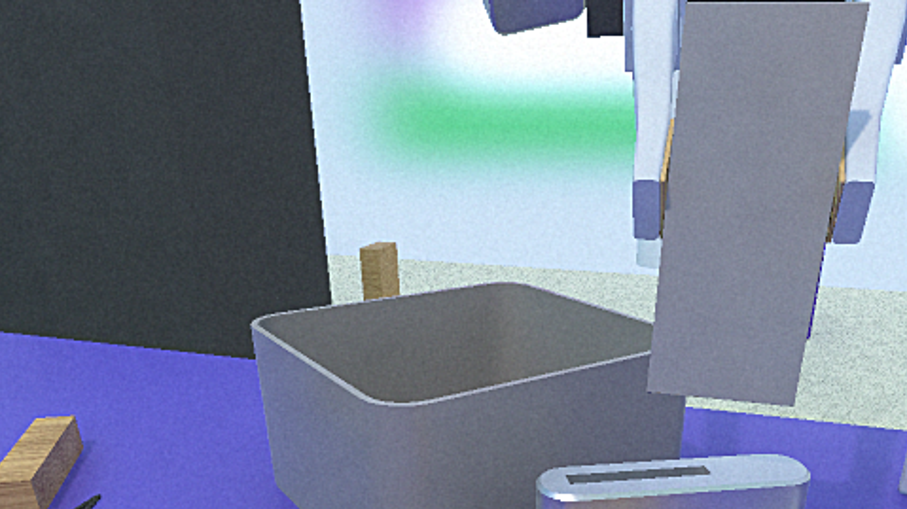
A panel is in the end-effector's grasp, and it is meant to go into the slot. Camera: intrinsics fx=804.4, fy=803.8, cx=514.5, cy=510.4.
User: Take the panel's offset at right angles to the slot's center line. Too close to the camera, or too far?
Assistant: Too far.
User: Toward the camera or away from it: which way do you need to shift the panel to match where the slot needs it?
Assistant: Toward
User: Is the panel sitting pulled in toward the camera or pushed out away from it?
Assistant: Pushed out away from the camera, 6.5 mm.
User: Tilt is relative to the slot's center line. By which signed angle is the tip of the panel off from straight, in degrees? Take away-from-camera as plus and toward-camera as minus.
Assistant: -2°
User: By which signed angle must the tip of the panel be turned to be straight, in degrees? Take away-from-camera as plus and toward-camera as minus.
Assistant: +2°
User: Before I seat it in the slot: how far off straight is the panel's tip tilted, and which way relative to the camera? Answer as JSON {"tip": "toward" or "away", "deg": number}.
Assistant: {"tip": "toward", "deg": 2}
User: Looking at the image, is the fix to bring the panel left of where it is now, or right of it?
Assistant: The fix is to bring it left.
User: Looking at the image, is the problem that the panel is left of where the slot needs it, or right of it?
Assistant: It's right of it.
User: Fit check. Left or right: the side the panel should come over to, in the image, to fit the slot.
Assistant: Left
